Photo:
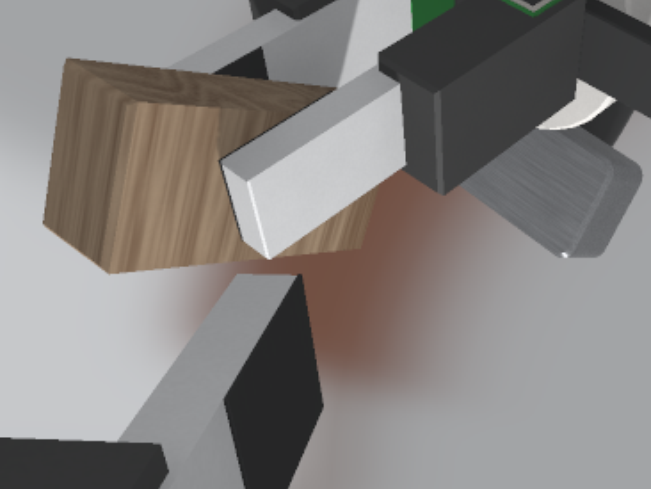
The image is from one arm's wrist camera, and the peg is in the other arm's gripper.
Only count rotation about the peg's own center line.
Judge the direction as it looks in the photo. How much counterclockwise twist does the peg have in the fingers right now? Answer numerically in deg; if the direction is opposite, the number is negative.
3
